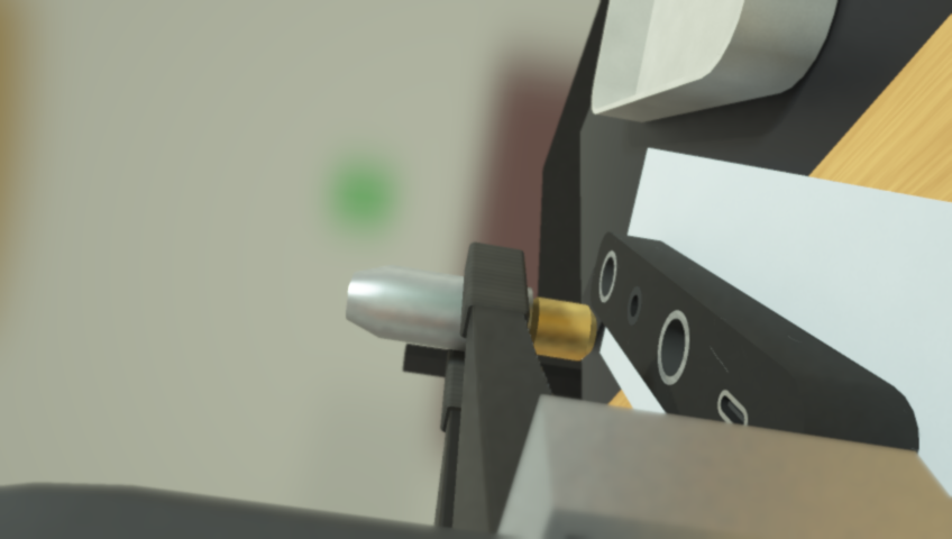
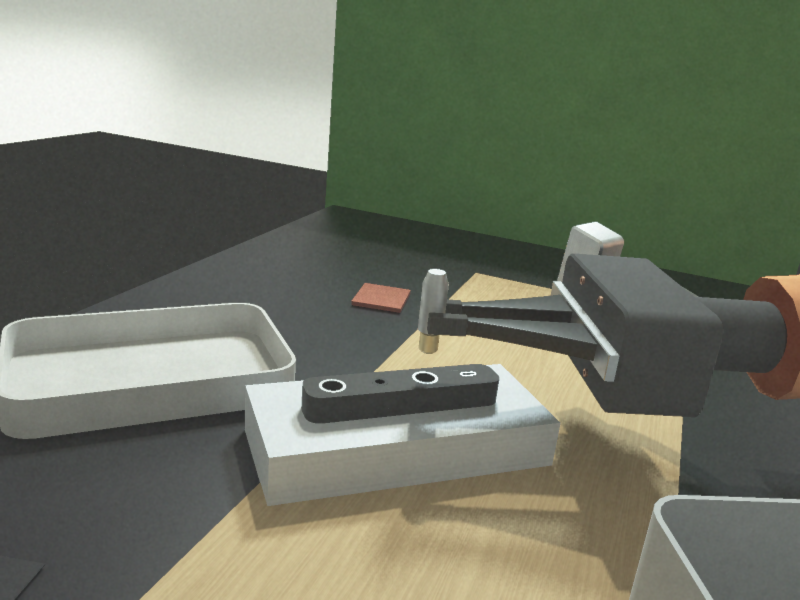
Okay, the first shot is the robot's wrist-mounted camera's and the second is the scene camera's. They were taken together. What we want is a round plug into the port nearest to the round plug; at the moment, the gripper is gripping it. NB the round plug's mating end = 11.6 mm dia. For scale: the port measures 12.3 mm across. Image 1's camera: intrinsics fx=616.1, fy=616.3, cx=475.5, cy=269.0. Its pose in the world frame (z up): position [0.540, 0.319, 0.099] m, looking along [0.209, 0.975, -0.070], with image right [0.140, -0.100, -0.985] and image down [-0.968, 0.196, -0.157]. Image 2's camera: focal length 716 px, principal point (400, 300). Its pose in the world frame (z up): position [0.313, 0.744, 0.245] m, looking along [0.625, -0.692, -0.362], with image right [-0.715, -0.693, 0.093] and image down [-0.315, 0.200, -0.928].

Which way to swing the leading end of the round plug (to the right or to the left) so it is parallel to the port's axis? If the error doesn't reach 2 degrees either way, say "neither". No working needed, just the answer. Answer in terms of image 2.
neither

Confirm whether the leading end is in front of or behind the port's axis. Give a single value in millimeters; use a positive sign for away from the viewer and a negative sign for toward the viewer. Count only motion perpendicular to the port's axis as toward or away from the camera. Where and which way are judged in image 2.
-0.1

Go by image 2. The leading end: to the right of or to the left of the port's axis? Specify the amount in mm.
0.2 mm left

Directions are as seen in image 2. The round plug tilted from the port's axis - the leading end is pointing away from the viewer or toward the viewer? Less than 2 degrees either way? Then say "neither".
neither
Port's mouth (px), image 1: (672, 347)
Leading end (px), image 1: (590, 334)
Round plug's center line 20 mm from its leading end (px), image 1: (496, 318)
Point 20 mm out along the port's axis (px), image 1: (579, 333)
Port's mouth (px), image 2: (425, 377)
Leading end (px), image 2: (427, 351)
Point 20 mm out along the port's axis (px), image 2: (428, 347)
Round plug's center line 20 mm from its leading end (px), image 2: (431, 320)
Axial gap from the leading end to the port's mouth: 17.7 mm
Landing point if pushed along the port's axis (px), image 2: (424, 377)
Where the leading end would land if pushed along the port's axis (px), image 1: (672, 346)
